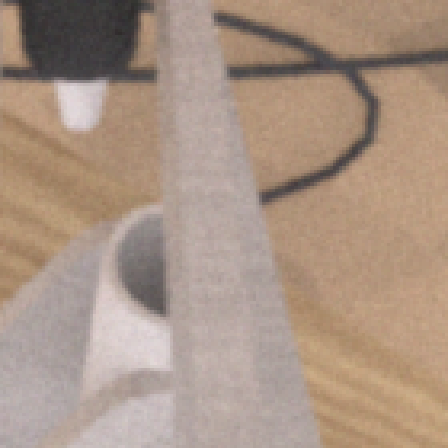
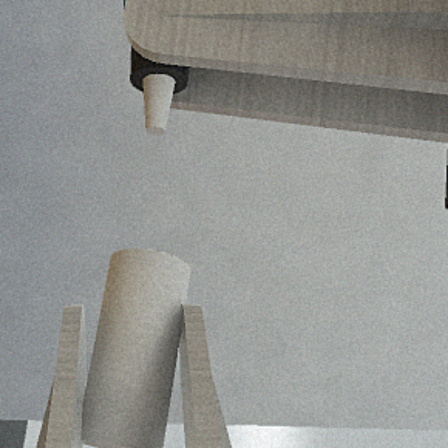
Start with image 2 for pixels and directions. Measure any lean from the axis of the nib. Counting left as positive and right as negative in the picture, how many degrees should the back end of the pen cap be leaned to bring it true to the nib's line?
-6°
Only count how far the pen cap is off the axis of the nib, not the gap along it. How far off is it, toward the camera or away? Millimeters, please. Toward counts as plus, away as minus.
-10.7 mm
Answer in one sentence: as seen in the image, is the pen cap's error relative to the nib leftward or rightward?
Its error is rightward.
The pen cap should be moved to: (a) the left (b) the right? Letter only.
a
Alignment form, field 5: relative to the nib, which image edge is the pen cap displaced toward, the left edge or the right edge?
Right edge
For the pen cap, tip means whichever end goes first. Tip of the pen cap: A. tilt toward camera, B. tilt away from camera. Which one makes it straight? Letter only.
A
